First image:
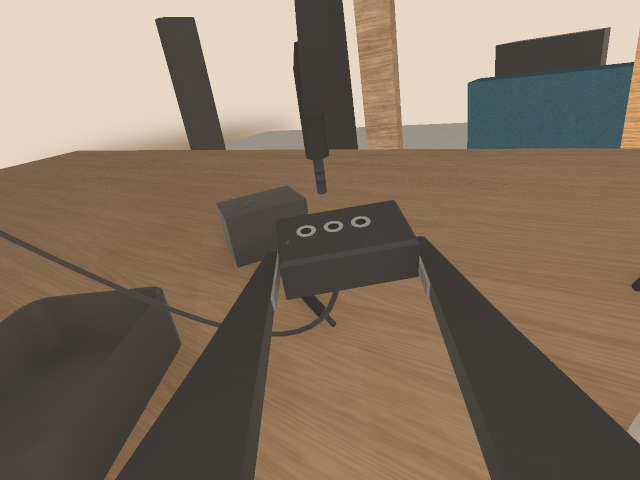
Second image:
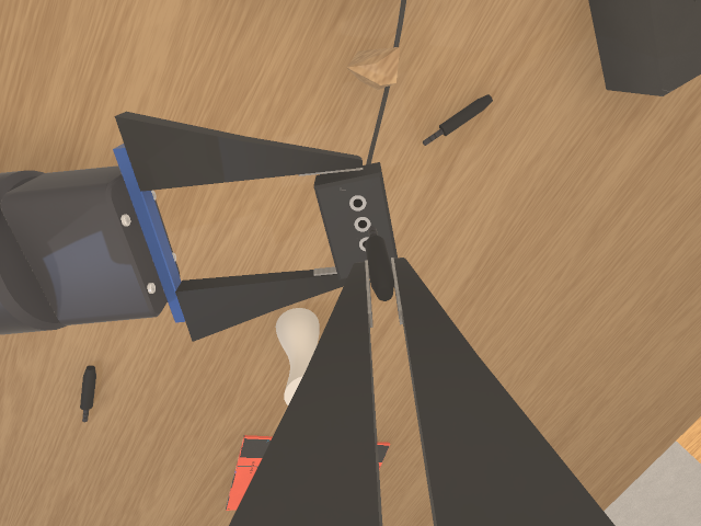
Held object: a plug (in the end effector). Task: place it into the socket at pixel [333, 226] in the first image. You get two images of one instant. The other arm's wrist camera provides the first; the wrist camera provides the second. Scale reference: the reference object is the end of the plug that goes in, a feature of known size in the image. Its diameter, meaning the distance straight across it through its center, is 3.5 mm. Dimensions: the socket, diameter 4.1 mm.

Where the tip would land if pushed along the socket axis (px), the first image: (325, 221)
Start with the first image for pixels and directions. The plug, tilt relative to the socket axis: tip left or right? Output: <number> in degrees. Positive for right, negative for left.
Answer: 0
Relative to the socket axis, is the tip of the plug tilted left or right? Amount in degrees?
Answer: 0°
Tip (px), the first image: (322, 192)
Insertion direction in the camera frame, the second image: [0.01, -0.49, 0.87]
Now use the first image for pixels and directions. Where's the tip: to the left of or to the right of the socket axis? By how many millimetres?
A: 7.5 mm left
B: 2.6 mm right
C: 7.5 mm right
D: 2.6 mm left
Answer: D
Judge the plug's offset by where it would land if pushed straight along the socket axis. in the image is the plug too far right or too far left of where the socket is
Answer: too far left
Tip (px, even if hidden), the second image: (372, 229)
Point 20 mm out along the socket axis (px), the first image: (327, 176)
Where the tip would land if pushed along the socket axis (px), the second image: (371, 217)
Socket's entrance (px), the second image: (362, 224)
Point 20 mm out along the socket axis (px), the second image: (363, 245)
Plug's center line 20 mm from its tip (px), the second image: (376, 252)
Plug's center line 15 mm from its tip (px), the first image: (317, 152)
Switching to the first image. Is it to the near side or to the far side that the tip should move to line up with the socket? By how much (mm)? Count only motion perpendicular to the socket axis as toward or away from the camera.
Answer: 4.1 mm to the near side
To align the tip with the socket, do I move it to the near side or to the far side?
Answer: Near side
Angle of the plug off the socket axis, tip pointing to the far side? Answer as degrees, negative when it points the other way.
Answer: -3
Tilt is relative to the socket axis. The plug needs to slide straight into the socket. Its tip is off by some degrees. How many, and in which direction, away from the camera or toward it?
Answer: 3 degrees, toward the camera.
